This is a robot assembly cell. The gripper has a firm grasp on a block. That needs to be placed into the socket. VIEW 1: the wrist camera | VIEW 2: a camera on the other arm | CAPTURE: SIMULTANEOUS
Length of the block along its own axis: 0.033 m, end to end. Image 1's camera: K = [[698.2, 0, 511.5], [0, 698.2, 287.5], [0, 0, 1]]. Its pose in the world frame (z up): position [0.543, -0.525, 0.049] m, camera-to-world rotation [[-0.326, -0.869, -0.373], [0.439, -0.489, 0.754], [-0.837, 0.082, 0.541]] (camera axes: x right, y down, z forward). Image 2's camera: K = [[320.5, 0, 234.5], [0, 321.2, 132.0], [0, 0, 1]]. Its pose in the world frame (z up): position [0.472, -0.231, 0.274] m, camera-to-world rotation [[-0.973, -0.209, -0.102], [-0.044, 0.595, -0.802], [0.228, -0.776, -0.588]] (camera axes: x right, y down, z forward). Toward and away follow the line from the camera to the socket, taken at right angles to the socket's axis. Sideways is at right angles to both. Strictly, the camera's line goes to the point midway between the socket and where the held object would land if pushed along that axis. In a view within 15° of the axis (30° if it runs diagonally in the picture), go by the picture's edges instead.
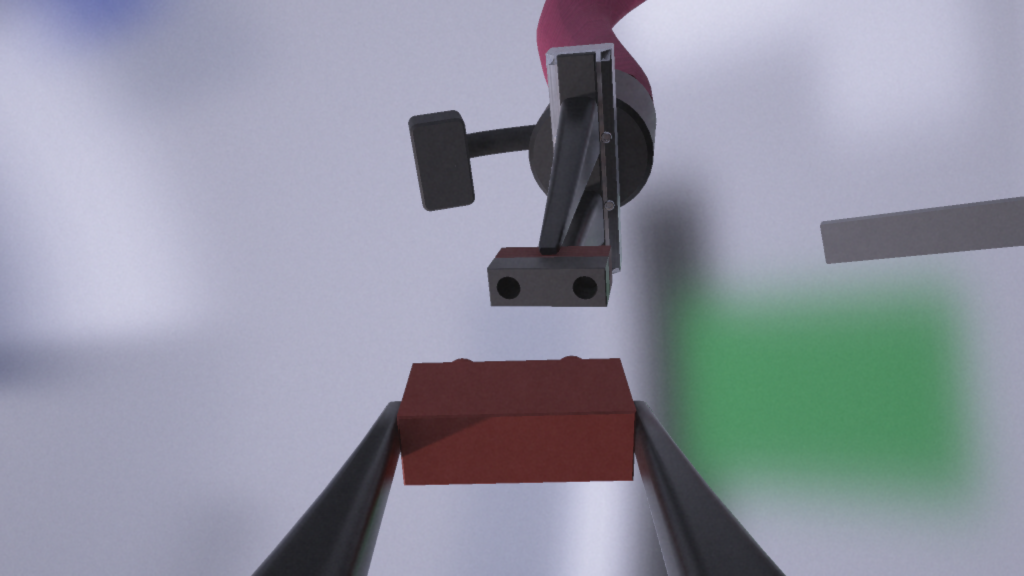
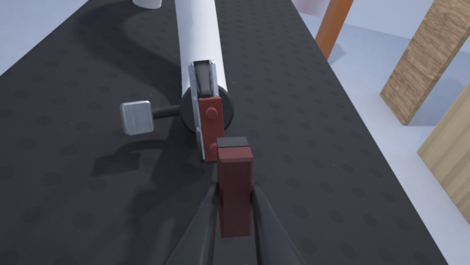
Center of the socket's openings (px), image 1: (546, 287)
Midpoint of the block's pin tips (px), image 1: (517, 370)
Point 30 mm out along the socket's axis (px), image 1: (529, 325)
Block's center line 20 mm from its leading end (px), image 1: (517, 415)
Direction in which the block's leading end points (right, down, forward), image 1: [0.00, -0.36, 0.93]
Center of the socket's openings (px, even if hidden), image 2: (231, 173)
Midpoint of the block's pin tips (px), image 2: (213, 132)
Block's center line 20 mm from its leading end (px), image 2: (212, 128)
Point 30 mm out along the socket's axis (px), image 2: (226, 148)
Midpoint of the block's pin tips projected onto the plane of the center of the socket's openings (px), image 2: (220, 182)
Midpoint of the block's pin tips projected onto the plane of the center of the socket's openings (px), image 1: (559, 271)
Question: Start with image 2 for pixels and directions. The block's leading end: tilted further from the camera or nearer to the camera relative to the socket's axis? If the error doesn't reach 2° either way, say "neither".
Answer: Nearer
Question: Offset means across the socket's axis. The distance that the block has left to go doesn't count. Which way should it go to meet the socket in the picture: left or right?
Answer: Right
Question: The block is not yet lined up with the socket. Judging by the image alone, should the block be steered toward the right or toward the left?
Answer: Toward the right
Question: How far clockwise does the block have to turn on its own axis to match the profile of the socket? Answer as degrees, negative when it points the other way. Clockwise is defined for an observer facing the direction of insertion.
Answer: -3.2
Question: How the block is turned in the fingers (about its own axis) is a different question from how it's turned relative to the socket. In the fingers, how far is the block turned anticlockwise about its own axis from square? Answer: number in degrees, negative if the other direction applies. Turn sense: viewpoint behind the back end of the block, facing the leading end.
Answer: 1.4
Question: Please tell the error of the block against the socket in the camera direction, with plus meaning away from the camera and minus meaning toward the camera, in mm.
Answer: +3.9 mm
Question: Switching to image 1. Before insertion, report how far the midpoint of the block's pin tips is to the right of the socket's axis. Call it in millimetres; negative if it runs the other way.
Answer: 1.8
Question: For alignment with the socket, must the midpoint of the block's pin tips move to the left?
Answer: Yes
